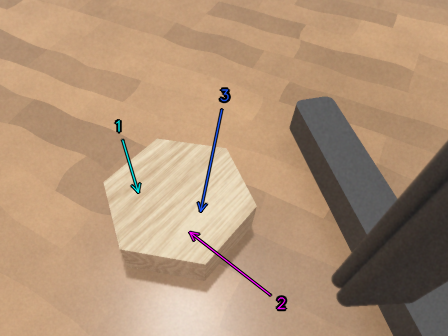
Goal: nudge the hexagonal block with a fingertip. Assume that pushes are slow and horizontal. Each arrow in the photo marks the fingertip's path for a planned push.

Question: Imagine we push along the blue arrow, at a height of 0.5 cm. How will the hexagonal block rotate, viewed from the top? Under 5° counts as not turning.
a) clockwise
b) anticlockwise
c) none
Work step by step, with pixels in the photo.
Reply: The push goes from (221, 109) to (200, 211).
In the photo, it goes mostly down.
The center of mass is at (179, 204). Projected to the push's height, it's at (179, 210).
The push's line passes right of the center of mass.
Pushing down, right of the center of mass, turns it clockwise.
Answer: a
